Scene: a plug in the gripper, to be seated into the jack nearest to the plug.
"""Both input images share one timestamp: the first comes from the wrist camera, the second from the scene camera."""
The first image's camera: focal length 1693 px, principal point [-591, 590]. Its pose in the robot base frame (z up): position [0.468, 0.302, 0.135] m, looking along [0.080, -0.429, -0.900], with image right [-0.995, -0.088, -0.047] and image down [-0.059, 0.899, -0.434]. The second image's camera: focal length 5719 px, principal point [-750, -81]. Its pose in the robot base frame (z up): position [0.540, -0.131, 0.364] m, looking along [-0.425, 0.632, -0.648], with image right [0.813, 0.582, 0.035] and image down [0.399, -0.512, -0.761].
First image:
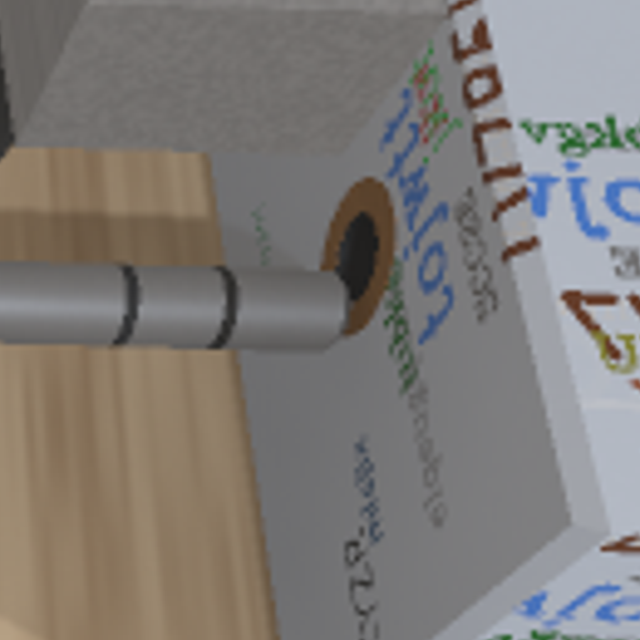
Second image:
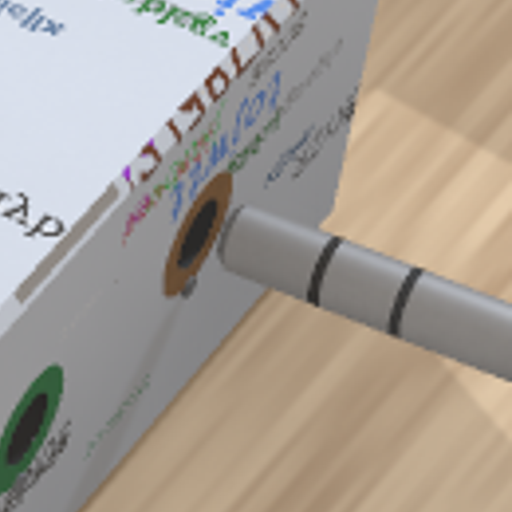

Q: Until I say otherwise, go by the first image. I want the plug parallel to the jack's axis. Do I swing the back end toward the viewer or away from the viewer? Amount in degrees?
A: 4.1° away

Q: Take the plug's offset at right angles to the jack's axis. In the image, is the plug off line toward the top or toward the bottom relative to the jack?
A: Toward the bottom

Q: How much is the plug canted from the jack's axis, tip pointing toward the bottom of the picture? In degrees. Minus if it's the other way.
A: -0.8
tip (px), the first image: [335, 312]
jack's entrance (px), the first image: [356, 257]
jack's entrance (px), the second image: [197, 234]
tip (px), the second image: [228, 232]
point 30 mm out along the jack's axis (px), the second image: [510, 384]
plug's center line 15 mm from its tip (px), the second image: [387, 294]
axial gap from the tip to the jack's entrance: 1.3 mm
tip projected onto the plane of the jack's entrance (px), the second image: [215, 226]
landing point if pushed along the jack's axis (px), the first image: [352, 312]

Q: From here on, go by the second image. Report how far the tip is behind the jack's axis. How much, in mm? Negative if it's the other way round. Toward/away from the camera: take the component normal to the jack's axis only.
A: 4.1
